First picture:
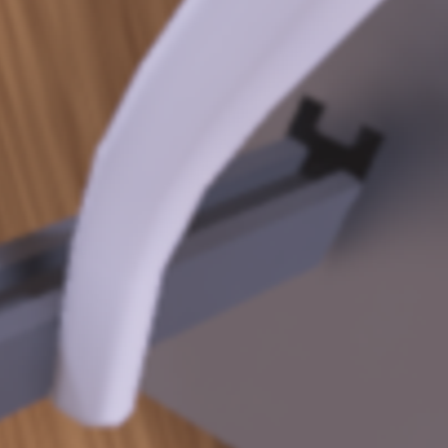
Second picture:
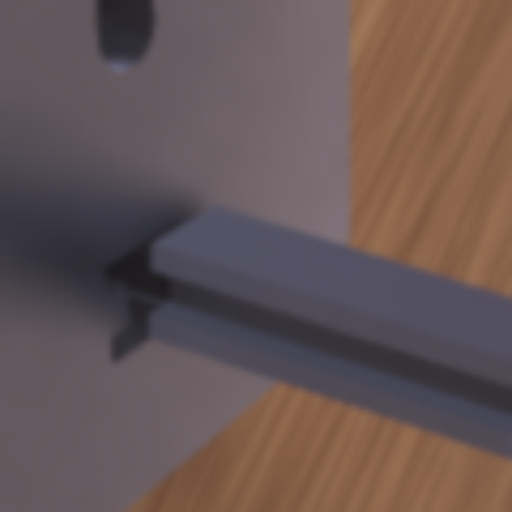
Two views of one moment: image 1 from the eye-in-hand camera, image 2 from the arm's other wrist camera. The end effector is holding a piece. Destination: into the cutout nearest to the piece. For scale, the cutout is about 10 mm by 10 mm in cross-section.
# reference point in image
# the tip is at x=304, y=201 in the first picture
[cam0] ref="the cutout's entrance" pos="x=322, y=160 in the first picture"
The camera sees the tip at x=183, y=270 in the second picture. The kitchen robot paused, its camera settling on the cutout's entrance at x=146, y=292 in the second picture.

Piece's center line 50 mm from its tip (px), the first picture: x=23, y=322
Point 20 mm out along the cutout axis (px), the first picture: x=237, y=197
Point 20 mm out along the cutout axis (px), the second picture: x=339, y=351
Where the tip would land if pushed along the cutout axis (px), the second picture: x=177, y=268
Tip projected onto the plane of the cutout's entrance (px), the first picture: x=306, y=200

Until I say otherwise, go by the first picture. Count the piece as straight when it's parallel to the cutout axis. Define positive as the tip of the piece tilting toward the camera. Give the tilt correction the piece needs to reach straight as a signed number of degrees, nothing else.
-4

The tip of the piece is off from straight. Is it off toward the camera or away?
toward

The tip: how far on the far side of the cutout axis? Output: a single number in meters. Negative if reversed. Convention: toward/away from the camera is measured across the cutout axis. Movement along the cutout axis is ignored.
0.003
